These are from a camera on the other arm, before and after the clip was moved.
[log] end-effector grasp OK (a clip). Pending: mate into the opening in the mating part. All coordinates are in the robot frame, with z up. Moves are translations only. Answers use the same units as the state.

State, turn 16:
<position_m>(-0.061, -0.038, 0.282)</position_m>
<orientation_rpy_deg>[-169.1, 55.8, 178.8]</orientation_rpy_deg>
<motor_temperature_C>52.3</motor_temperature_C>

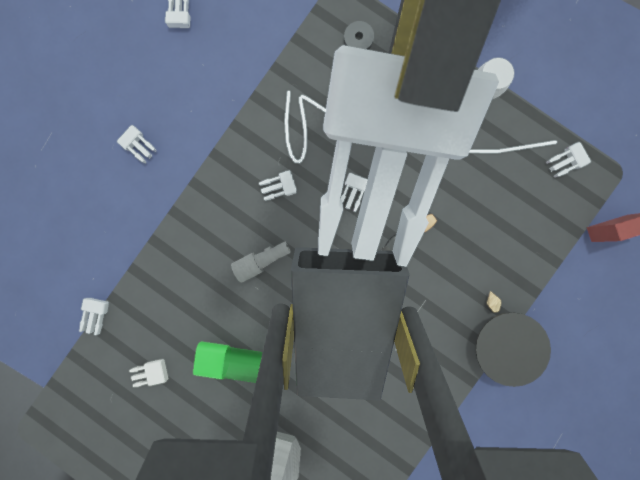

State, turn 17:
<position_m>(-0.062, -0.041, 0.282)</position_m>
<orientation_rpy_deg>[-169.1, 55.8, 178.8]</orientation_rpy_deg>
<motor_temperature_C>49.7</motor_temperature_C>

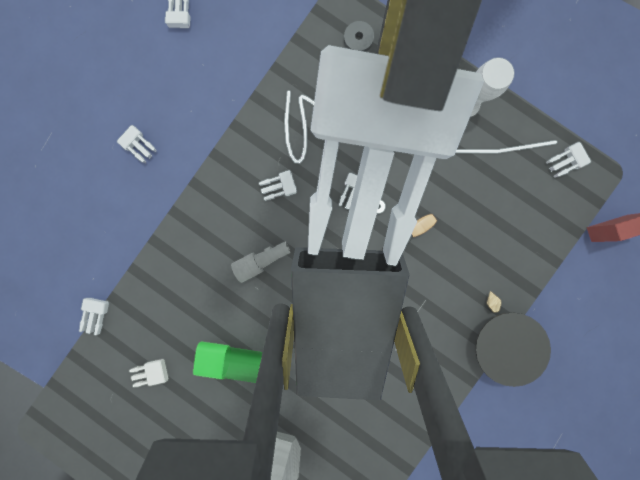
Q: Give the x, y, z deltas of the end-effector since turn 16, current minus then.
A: (-0.001, -0.003, 0.000)
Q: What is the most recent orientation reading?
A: [-169.1, 55.8, 178.8]
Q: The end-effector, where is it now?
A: (-0.062, -0.041, 0.282)
